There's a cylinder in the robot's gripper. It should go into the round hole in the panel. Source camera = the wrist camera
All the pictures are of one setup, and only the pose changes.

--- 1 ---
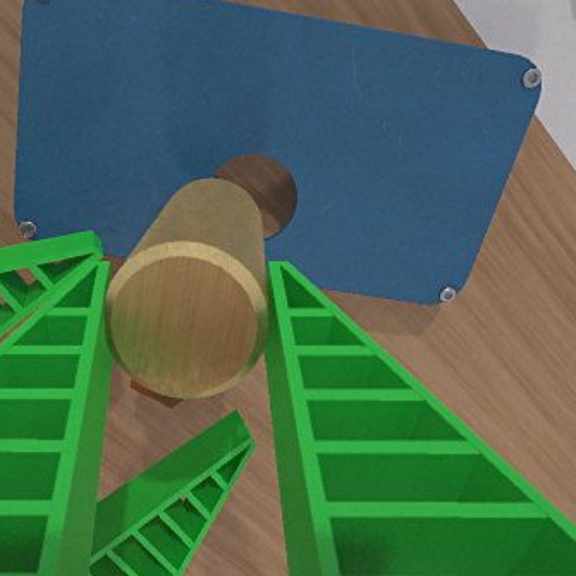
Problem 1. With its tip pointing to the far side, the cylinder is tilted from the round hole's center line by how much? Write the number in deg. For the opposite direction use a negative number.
7.9
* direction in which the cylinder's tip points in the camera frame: [0.11, -0.34, 0.93]

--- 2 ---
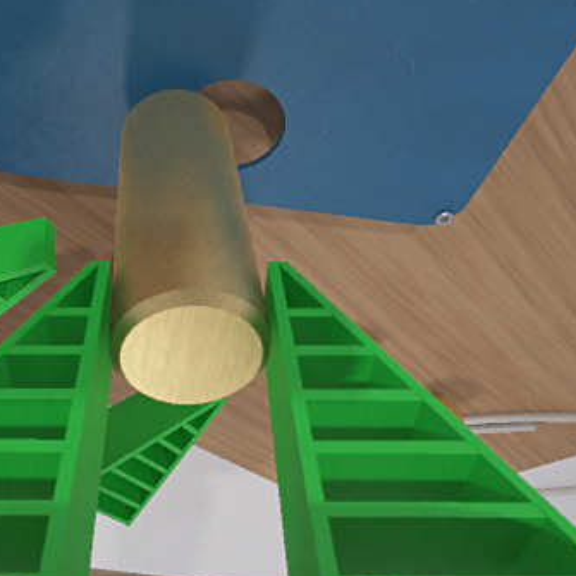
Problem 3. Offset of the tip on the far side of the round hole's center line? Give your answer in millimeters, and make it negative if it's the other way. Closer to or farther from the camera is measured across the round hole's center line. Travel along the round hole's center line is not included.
-3
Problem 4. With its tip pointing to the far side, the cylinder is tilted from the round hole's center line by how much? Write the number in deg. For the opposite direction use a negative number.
9.0
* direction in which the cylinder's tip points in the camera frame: [-0.04, -0.68, 0.73]

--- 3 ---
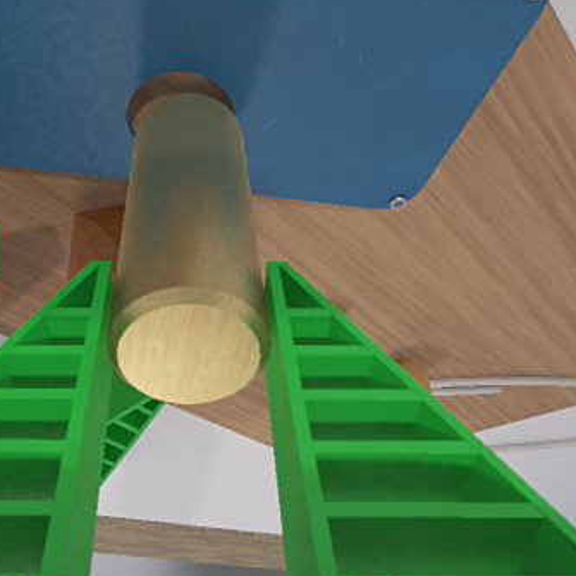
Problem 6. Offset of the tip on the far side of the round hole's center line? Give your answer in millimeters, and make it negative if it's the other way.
0
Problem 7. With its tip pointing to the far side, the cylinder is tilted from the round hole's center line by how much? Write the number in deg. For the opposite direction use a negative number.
15.6
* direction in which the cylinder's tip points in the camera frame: [0.01, -0.67, 0.74]

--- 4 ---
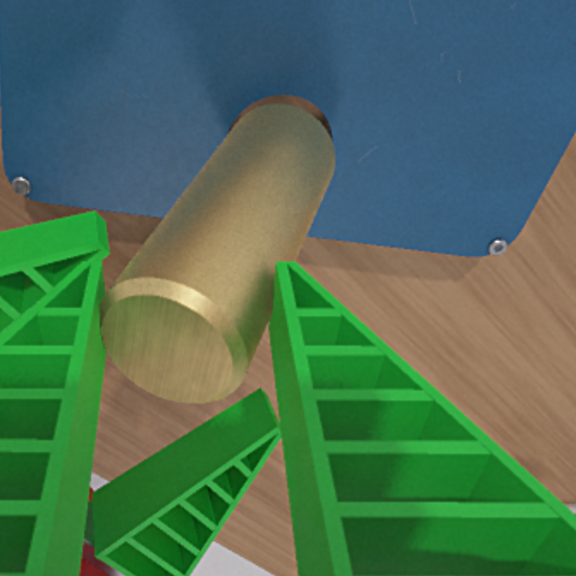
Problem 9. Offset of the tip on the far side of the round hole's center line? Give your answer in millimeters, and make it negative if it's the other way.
-2
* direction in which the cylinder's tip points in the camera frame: [0.37, -0.61, 0.70]

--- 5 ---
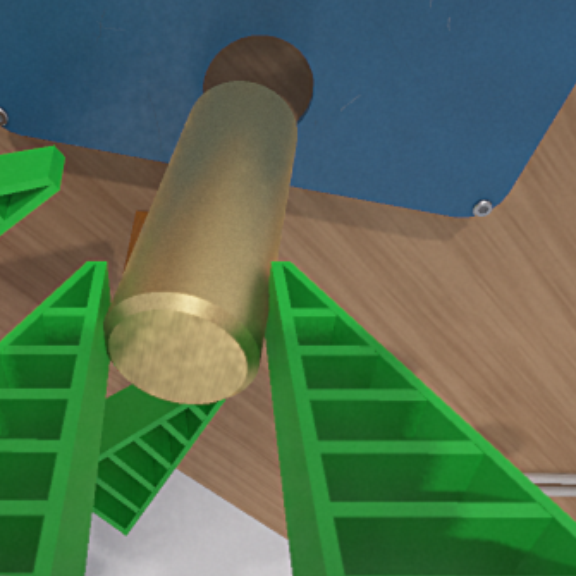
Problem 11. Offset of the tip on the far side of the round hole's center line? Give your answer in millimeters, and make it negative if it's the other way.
5
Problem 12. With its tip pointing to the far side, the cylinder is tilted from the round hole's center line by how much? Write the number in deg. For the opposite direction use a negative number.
-1.9
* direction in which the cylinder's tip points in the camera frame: [0.21, -0.70, 0.68]

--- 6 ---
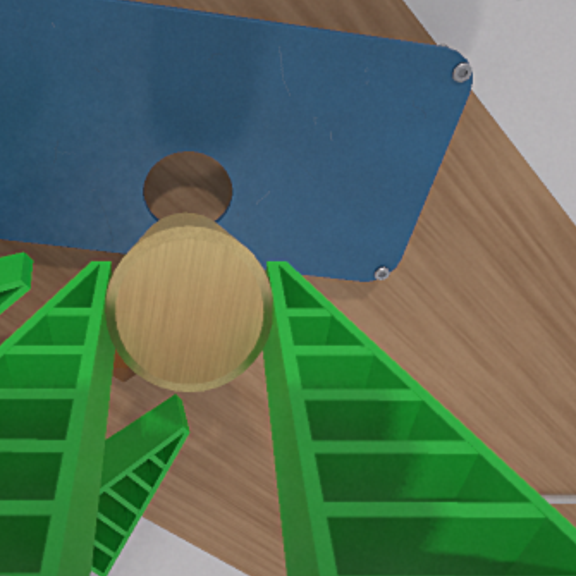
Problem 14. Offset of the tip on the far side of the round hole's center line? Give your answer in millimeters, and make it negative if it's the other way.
4
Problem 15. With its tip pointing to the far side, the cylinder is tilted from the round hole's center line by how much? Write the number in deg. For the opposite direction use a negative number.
27.5
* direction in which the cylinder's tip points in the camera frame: [0.00, -0.19, 0.98]

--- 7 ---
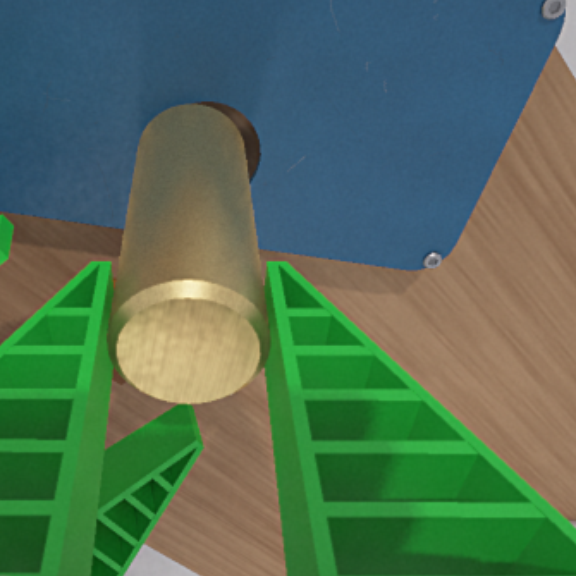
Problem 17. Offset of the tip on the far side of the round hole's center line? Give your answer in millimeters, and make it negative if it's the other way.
-1
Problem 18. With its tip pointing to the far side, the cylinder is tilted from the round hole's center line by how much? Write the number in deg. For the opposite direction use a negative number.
-1.6
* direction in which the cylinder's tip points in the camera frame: [0.02, -0.63, 0.77]

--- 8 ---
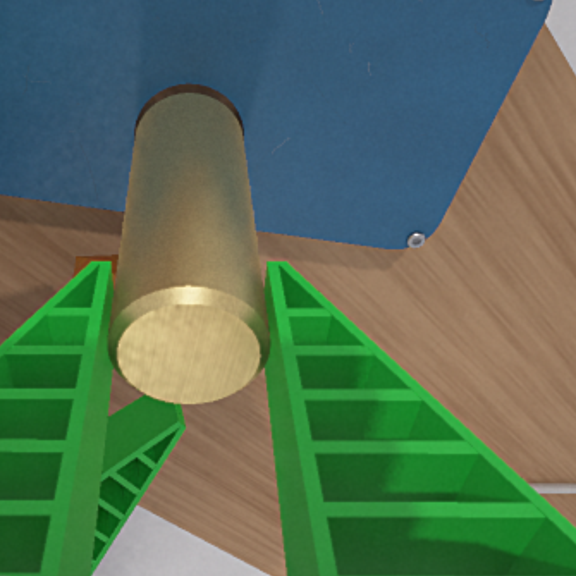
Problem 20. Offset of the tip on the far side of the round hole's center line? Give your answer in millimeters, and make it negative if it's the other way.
0
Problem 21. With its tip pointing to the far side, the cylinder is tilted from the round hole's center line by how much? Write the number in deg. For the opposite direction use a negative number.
0.0
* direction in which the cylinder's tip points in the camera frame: [0.01, -0.67, 0.74]
